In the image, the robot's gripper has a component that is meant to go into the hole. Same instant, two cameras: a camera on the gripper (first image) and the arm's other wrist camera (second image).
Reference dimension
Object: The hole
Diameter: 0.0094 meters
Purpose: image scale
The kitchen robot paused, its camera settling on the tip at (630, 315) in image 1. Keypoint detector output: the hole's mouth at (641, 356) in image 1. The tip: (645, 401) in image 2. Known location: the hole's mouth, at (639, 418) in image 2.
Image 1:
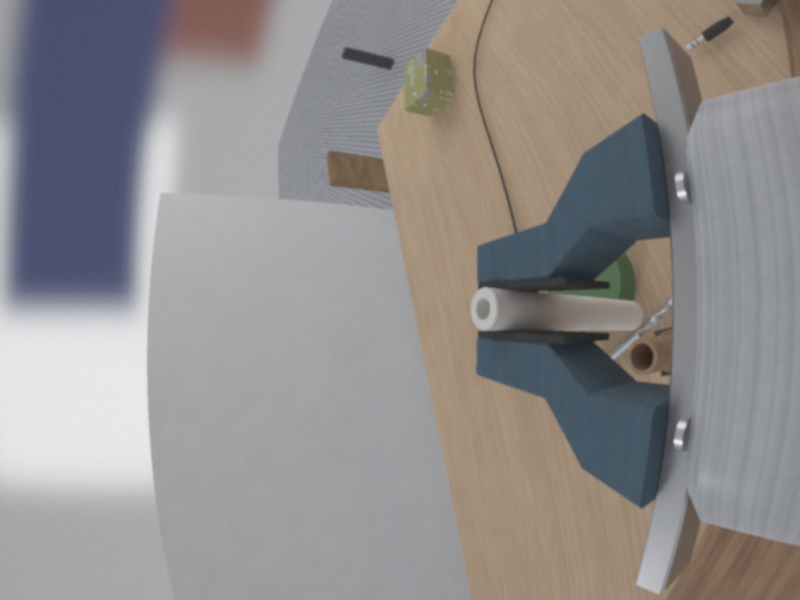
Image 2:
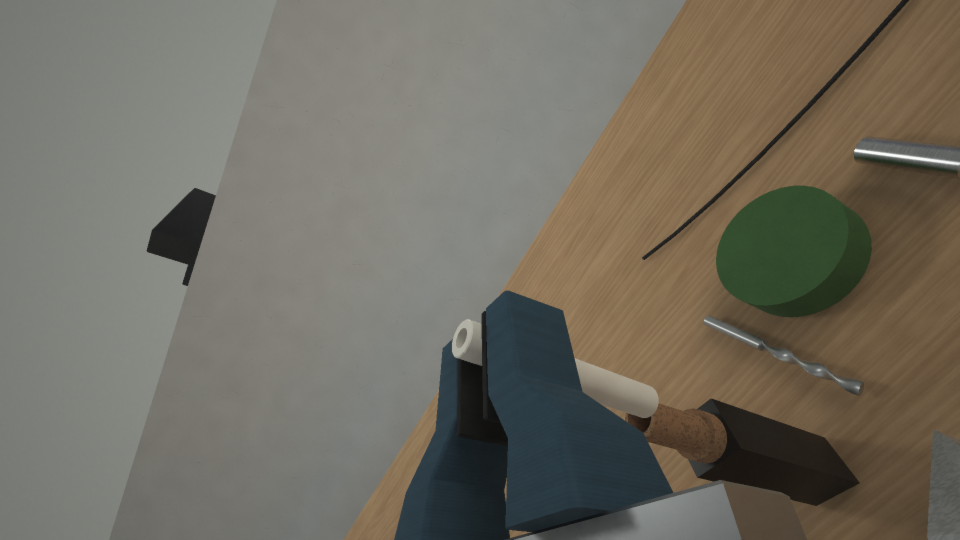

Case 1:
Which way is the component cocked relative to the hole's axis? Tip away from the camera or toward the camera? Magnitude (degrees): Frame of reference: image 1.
away, 0.3°
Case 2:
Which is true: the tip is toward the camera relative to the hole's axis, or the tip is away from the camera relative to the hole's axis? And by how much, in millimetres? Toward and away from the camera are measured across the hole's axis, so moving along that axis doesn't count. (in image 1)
toward, 4.6 mm
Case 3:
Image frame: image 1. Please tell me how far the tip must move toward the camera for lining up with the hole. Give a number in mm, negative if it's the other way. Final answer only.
-4.6
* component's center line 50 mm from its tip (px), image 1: (515, 310)
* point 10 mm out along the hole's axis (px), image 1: (627, 359)
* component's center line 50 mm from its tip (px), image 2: (496, 350)
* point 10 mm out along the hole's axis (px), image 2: (615, 411)
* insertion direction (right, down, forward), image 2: [0.86, 0.34, 0.39]
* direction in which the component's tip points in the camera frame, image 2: [0.84, 0.36, 0.41]
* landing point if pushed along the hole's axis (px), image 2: (677, 411)
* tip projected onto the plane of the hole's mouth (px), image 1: (649, 315)
